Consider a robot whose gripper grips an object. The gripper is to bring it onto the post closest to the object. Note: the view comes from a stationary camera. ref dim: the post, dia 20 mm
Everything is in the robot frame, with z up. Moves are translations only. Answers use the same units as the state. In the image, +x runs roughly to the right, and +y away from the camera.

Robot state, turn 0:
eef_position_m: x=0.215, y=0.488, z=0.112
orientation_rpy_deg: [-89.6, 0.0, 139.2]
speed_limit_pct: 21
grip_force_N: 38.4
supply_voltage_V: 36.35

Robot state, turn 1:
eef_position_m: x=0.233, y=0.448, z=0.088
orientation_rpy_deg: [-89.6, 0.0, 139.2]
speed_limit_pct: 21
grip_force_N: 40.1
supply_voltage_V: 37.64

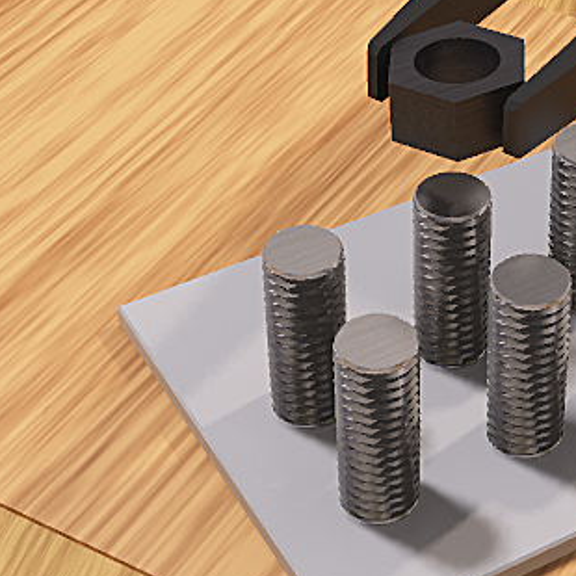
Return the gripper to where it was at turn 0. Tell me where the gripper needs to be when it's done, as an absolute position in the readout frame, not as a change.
x=0.215, y=0.488, z=0.112

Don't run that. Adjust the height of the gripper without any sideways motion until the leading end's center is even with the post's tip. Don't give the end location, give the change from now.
x=0.000, y=0.000, z=-0.021
